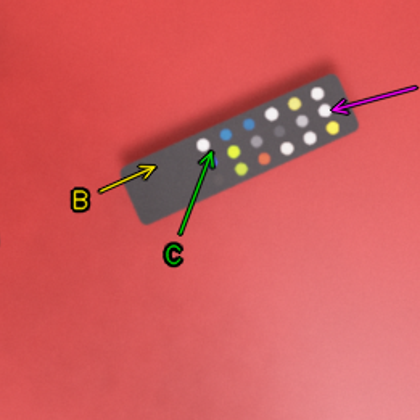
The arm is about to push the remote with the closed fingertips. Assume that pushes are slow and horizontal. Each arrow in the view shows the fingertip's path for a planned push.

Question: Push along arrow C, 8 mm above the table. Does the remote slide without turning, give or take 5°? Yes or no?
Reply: No
